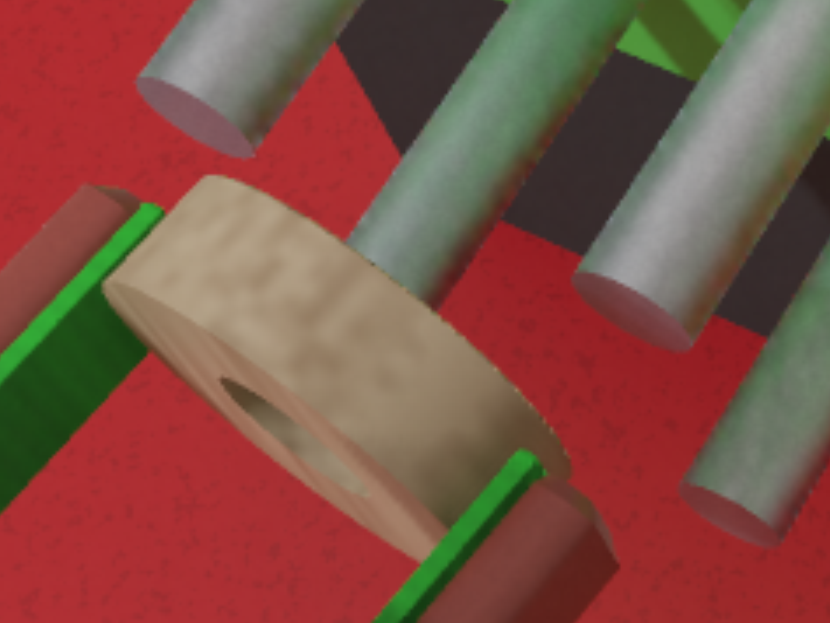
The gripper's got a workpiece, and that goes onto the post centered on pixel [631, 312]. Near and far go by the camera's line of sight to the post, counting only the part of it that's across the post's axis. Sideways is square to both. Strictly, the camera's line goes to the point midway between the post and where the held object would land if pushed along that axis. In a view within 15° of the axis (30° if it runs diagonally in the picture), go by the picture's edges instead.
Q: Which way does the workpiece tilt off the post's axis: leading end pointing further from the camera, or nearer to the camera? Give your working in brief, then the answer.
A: If it were straight, the workpiece would be seen about 76° from end-on
It's seen about 80° from end-on
Its tail end leans 80 - 76 = 4° further from the camera, so its leading end points nearer to the camera
=> nearer
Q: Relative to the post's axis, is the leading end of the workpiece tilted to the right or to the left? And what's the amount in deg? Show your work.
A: Leading end at (389, 331)
10 mm back along its center line: (320, 408)
If it were straight, that would be at (332, 415)
The difference has a component of 13.5 px to the left
At about 10.63 px/mm, that's 13.5 / 10.63 = 1.3 mm
Its tail end leans asin(1.3 / 10) = 7° that way, so its leading end points to the right
=> 7° right
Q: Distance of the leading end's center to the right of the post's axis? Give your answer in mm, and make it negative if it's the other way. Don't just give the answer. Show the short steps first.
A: Leading end at (389, 331), post at (631, 312)
Gap along the axis ≈ 12.2 mm
Pushed straight on, it lands at (456, 232)
Its miss has a component of 190.7 px to the left
Scale that way ≈ 10.32 px/mm
Offset = 190.7 / 10.32 = 18.5 mm
=> -18.5
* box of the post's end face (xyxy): [571, 271, 691, 351]
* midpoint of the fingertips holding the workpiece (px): (362, 359)
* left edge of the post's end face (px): (572, 275)
